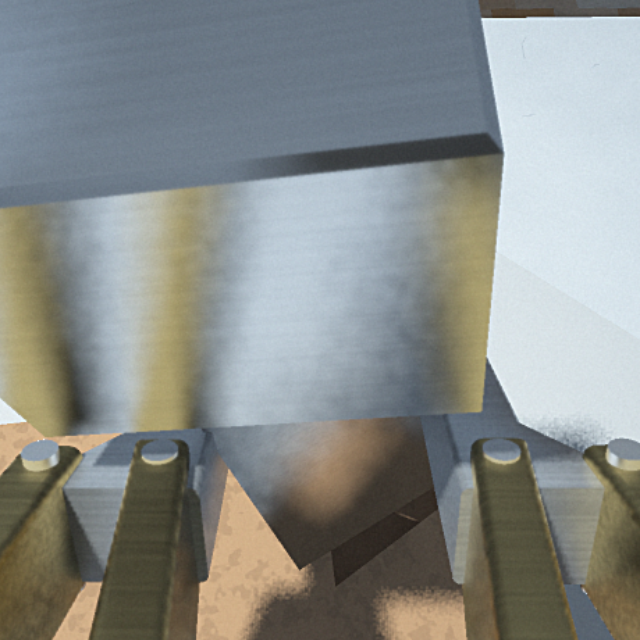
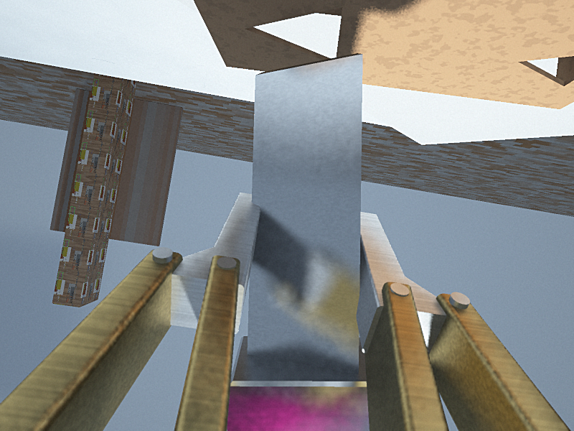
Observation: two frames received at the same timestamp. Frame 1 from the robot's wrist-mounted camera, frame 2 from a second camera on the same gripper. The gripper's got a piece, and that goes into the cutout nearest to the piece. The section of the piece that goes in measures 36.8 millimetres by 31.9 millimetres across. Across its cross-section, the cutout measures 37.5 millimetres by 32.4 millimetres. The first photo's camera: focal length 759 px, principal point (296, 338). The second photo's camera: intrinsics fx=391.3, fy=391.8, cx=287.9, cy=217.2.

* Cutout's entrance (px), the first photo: (369, 505)
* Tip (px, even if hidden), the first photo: (346, 490)
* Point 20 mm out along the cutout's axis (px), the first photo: (373, 475)
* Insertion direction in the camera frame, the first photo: [0.04, 0.52, 0.85]
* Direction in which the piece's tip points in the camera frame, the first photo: [0.17, 0.50, 0.85]
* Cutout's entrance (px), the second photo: (306, 36)
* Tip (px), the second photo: (318, 74)
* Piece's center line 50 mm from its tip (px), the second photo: (315, 222)
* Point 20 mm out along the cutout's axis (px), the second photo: (297, 93)
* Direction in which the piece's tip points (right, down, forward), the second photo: [0.02, -1.00, 0.06]
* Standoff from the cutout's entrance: 12.7 mm
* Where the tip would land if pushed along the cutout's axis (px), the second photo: (324, 38)
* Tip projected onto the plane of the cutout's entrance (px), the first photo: (345, 507)
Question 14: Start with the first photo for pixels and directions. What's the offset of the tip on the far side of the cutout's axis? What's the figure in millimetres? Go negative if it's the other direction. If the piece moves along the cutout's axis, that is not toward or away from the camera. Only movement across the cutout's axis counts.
-1.4
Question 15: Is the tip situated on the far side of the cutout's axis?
No
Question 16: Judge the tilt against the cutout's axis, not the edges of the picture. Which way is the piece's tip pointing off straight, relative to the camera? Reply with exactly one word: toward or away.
away
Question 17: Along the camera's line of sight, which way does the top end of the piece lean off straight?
Toward the camera
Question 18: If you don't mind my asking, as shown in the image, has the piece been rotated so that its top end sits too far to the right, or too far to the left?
Its top end sits 7.4° too far to the left.
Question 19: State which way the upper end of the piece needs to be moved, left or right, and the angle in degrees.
Right, 7.4 degrees
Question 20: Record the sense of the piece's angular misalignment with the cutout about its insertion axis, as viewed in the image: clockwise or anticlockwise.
clockwise
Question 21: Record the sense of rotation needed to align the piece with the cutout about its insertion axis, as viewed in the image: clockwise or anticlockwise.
anticlockwise
